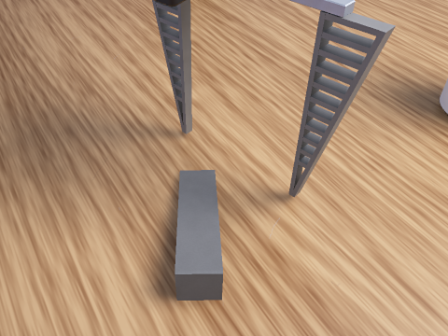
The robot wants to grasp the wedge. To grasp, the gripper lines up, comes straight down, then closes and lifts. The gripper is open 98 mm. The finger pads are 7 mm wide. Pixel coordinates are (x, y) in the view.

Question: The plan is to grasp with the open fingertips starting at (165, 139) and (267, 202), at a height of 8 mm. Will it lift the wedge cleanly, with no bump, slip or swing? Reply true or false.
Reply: false
